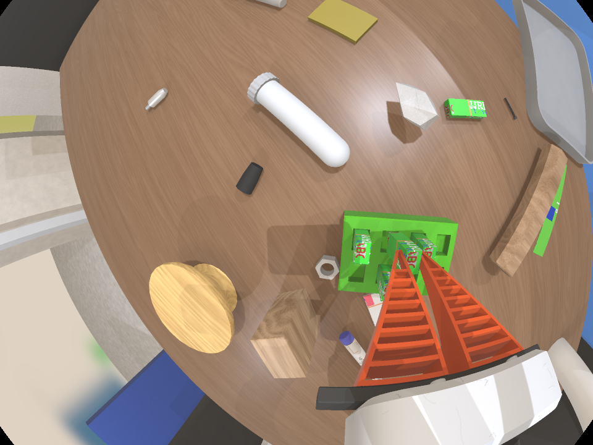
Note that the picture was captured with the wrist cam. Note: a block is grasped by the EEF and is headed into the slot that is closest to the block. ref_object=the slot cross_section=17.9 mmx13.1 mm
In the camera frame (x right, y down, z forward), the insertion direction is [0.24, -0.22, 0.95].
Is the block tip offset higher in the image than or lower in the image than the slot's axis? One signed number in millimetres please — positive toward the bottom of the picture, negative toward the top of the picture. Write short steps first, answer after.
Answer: Leading end at (393, 241), slot at (389, 242)
Gap along the axis ≈ 8.2 mm
Pushed straight in, it lands at (391, 238)
Its miss has a component of 3.5 px toward the top of the picture
Scale that way ≈ 1.24 px/mm
Offset = 3.5 / 1.24 = 2.8 mm
So: -2.8
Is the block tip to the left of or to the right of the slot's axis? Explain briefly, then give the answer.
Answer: Leading end at (393, 241), slot at (389, 242)
Gap along the axis ≈ 8.2 mm
Pushed straight in, it lands at (391, 238)
Its miss has a component of 2.0 px to the right
Scale that way ≈ 1.22 px/mm
Offset = 2.0 / 1.22 = 1.6 mm
So: Right
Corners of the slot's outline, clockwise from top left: (382, 230), (398, 231), (395, 253), (380, 252)
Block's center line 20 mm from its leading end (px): (402, 251)
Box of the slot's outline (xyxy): [380, 230, 398, 253]
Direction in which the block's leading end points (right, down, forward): [0.12, -0.23, 0.97]
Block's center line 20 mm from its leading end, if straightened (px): (399, 251)
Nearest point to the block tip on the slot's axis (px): (391, 245)
